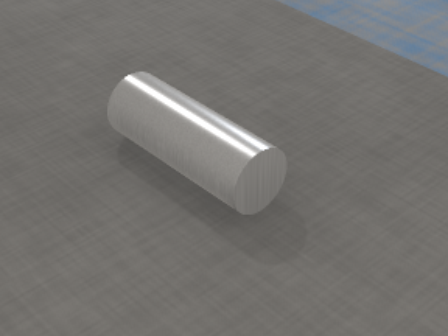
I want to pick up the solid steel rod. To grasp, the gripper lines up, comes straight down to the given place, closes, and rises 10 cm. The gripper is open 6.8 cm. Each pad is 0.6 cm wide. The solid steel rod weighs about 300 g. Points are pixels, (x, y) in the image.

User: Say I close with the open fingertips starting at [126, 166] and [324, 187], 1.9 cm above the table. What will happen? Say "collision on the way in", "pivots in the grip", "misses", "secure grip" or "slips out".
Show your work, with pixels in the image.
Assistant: Way in: clear.
The fingers overlap it by 0.5 cm from their tips.
They meet a corner or a slope.
That's too steep for friction to hold.
Answer: slips out
